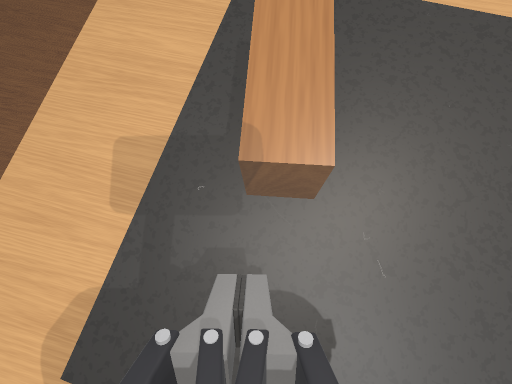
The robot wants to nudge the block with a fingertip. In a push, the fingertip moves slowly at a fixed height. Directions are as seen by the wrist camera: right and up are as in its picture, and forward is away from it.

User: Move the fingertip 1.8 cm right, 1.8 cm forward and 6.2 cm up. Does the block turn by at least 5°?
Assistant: No.

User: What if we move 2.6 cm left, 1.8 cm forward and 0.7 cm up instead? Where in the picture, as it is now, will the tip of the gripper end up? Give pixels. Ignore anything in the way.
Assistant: (192, 264)

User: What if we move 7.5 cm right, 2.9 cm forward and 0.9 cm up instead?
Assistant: (386, 256)

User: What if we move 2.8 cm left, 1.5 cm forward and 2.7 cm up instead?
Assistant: (186, 224)

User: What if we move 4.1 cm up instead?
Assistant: (242, 198)

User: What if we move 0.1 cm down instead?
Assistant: (242, 294)

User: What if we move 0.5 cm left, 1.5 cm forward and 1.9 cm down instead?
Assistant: (234, 321)
